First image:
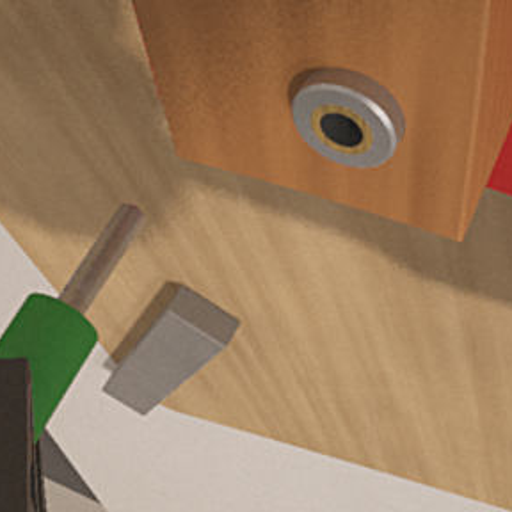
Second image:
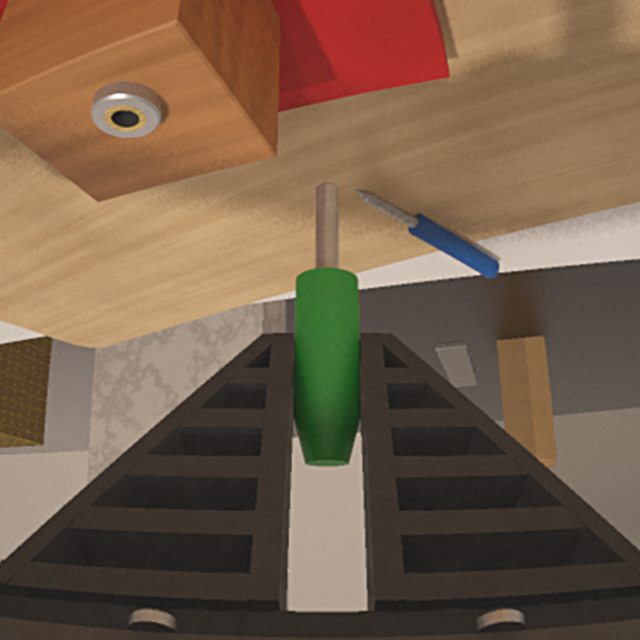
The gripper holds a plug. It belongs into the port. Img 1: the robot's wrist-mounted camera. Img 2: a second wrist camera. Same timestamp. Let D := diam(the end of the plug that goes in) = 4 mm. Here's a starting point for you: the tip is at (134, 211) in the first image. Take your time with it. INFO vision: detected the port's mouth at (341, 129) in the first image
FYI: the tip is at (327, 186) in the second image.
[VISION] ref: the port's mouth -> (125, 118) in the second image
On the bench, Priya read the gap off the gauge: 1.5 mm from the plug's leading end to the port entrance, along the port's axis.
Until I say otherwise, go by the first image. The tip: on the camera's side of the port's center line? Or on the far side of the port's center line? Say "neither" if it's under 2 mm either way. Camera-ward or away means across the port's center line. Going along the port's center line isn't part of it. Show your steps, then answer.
The first image: tip at (134, 211), port at (341, 129)
The second image: tip at (327, 186), port at (125, 118)
Let g be the gap along the axis, d the offset away from the first image's camera, and s the offset to the right in the first image
s ≈ -14.2 mm
In the first image it looks 21.9 mm out along the axis: 0.76 g + 0.65 d + 0.07 s = 21.9
In the second image it looks 35.7 mm across the axis (right is positive): 0.99 d - 0.17 s = 35.7
Solving: g = 1.4 mm, d = 33.6 mm
So: Far side

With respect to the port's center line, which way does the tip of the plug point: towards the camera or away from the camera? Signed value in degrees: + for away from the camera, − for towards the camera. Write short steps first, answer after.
Tip at (134, 211)
20 mm back along its center line: (53, 332)
If it were straight, that would be at (54, 333)
The difference has a component of 1.2 px towards the camera
At about 2.71 px/mm, that's 1.2 / 2.71 = 0.4 mm
Its rear end leans asin(0.4 / 20) = 1° that way, so its tip points away from the camera
So: 1

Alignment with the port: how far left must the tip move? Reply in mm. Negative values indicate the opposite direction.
-14.2
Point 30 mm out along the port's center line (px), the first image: (197, 380)
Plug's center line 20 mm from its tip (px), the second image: (327, 292)
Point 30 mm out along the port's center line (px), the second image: (101, 299)
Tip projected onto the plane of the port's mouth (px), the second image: (326, 179)
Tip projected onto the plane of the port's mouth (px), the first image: (140, 202)

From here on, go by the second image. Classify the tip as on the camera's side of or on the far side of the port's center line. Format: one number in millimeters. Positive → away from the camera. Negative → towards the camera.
15.2

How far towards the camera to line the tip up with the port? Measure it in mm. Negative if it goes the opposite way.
15.2
